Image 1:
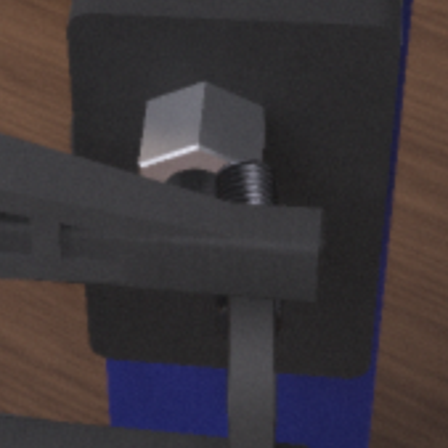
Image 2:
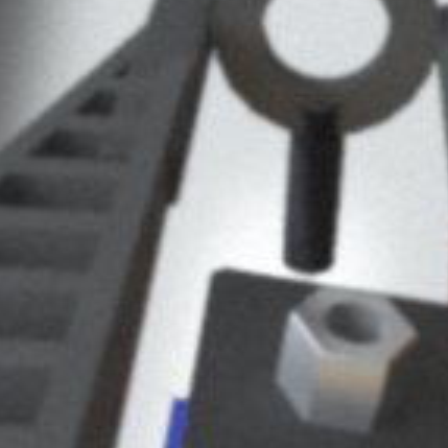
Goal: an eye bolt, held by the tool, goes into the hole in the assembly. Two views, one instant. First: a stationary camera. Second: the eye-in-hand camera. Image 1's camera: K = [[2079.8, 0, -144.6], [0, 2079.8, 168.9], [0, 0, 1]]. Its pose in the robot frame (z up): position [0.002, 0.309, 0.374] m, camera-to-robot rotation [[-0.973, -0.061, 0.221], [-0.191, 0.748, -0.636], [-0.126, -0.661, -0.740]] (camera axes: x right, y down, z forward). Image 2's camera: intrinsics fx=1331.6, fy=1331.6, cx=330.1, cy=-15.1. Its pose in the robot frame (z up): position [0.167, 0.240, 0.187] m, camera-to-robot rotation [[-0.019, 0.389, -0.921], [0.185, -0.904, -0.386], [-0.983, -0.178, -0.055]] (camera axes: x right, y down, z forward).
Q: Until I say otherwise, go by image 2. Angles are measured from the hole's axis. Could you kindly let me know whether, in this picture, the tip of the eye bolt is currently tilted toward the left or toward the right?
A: The tip is tilted toward the right.
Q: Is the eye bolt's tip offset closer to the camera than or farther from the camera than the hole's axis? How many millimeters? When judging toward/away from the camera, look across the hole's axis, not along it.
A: Farther, 5.4 mm
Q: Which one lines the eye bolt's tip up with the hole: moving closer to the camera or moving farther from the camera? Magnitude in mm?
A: Closer, 5.4 mm
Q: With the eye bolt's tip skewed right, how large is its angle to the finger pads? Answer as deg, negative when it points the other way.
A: -1
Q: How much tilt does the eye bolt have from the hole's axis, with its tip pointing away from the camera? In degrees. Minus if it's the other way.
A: -4
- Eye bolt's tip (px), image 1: (245, 179)
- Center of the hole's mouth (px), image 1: (198, 191)
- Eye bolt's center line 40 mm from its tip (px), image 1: (251, 419)
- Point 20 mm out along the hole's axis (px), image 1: (184, 312)
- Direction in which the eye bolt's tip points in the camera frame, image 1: [0.12, -0.67, 0.73]
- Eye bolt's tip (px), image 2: (307, 263)
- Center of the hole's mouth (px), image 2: (354, 322)
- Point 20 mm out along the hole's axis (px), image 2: (384, 198)
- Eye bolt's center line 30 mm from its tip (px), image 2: (323, 62)
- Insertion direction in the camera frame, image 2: [-0.19, 0.90, 0.39]
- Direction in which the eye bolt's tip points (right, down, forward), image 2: [-0.07, 0.95, 0.31]
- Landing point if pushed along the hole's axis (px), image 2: (303, 285)
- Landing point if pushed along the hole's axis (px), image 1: (247, 157)
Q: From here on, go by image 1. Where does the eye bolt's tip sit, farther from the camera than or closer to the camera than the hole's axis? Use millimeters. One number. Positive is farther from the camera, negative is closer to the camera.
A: -7.8
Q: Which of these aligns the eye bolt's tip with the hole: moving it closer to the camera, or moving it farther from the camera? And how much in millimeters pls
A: Farther, 7.8 mm
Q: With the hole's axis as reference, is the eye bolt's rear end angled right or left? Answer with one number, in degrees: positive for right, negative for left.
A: 4
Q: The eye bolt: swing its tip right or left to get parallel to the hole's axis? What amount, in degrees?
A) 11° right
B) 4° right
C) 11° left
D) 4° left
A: B
